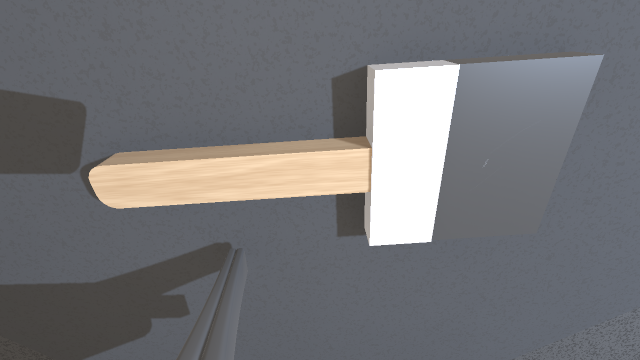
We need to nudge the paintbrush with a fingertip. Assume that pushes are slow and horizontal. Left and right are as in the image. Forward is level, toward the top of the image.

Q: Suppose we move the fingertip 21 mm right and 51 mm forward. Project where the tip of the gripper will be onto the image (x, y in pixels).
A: (278, 154)

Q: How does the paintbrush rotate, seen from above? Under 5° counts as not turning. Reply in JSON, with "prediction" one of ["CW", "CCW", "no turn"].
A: {"prediction": "CW"}

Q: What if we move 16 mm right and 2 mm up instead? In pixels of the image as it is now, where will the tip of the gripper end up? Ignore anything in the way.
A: (274, 261)

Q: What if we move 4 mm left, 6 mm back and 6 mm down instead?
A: (235, 259)

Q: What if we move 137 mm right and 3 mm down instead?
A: (533, 247)
